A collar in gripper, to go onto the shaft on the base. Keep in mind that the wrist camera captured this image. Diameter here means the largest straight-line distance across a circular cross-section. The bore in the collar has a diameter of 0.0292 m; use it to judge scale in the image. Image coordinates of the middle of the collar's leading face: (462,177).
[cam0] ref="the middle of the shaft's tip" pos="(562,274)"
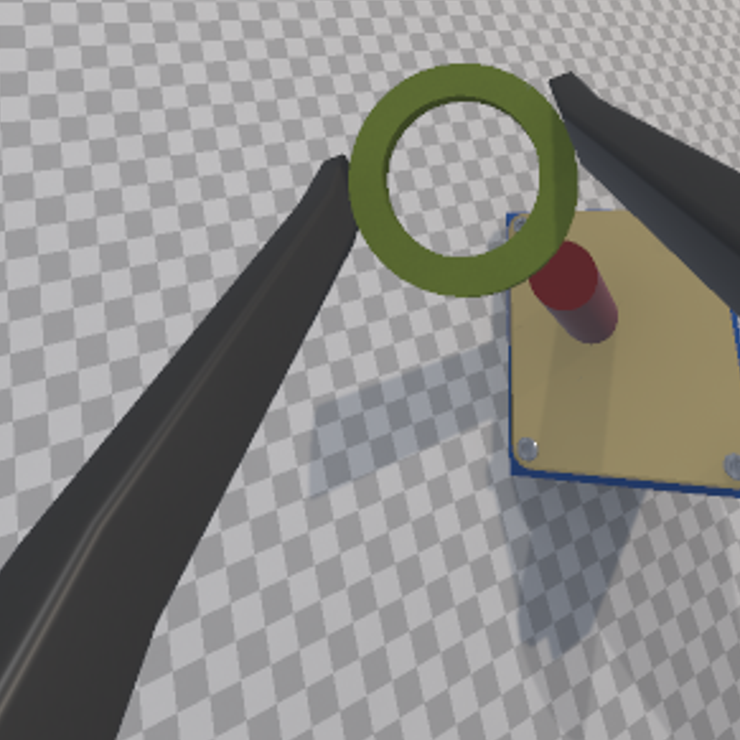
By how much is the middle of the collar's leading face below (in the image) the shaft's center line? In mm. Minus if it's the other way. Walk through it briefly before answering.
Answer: Leading end at (462,177), shaft at (562,274)
Gap along the axis ≈ 89.0 mm
Pushed straight on, it lands at (547,286)
Its miss has a component of 10.7 px toward the bottom of the picture
Scale that way ≈ 3.67 px/mm
Offset = 10.7 / 3.67 = 2.9 mm
Answer: 2.9

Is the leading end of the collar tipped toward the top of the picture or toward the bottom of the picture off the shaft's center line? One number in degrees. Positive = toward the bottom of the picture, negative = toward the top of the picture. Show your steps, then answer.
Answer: Leading end at (462,177)
10 mm back along its center line: (452,167)
If it were straight, that would be at (447,157)
The difference has a component of 10.1 px toward the bottom of the picture
At about 5.35 px/mm, that's 10.1 / 5.35 = 1.9 mm
Its back end leans asin(1.9 / 10) = 11° that way, so its leading end points toward the top of the picture
Answer: -11

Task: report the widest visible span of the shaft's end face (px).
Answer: 72

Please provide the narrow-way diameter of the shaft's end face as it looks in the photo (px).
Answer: 68

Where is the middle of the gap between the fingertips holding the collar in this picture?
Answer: (453,143)

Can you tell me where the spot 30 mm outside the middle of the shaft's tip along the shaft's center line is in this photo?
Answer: (542,245)

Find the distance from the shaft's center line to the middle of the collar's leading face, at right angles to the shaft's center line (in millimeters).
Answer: 5.4
